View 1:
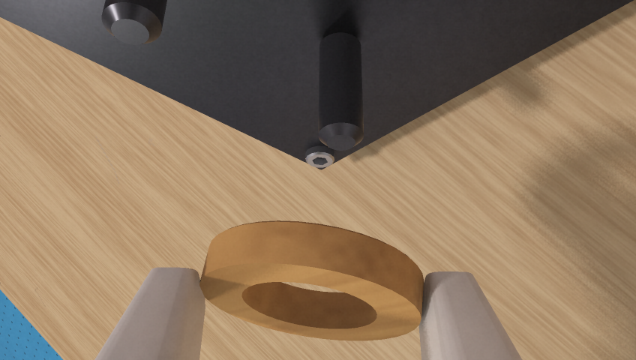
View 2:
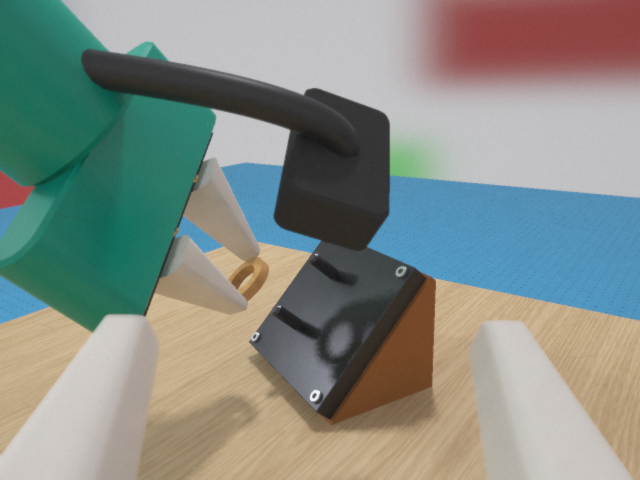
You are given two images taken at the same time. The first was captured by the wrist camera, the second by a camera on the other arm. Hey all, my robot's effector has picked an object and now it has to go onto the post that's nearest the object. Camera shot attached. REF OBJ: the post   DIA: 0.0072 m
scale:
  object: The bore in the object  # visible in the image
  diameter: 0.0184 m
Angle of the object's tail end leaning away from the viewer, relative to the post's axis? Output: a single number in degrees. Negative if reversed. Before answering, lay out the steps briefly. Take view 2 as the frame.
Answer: If it were straight, the object would be seen about 61° from end-on
It's seen about 66° from end-on
Its tail end leans 66 - 61 = 5° away from the viewer, so its leading end points toward the viewer
=> +5

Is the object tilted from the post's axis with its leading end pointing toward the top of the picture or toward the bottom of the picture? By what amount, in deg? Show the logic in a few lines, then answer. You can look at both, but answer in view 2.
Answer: Leading end at (248, 284)
10 mm back along its center line: (236, 273)
If it were straight, that would be at (235, 275)
The difference has a component of 2.0 px toward the top of the picture
At about 1.89 px/mm, that's 2.0 / 1.89 = 1.1 mm
Its tail end leans asin(1.1 / 10) = 6° that way, so its leading end points toward the bottom of the picture
=> down, 6°

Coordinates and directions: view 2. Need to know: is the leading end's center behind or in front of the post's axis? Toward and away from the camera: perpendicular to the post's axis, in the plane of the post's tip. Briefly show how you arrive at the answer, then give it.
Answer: View 2: leading end at (248, 284), post at (274, 308)
View 1: leading end at (315, 268), post at (341, 142)
Let g be the gap along the axis, d the offset away from view 2's camera, and s the offset downward in view 2
s ≈ -2.9 mm
In view 2 it looks 18.9 mm out along the axis: 0.84 g + 0.54 d = 18.9
In view 1 it looks -3.8 mm across the axis (right is positive): -0.67 d + 0.74 s = -3.8
Solving: g = 20.9 mm, d = 2.5 mm
=> behind

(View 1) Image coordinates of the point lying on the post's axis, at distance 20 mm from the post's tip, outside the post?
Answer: (342, 262)

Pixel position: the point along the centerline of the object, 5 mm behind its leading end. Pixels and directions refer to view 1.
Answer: (309, 302)

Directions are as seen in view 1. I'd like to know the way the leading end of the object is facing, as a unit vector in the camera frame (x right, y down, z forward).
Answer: [0.15, -0.86, 0.49]

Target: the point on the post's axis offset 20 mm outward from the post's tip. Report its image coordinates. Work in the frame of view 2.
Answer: (248, 291)

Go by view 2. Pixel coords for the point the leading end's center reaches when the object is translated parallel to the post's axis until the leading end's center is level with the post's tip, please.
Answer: (275, 303)

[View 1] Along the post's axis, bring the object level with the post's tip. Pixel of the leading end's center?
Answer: (316, 142)
